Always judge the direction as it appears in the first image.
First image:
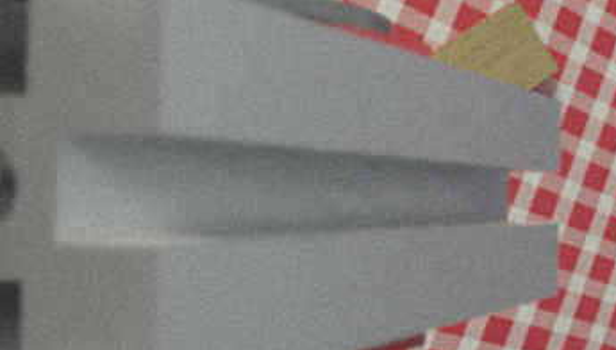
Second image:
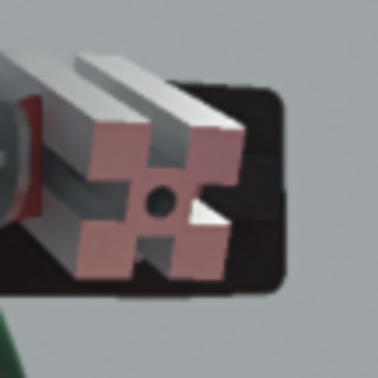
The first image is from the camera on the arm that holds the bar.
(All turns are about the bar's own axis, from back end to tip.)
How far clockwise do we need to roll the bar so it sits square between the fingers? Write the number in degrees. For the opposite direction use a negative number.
0
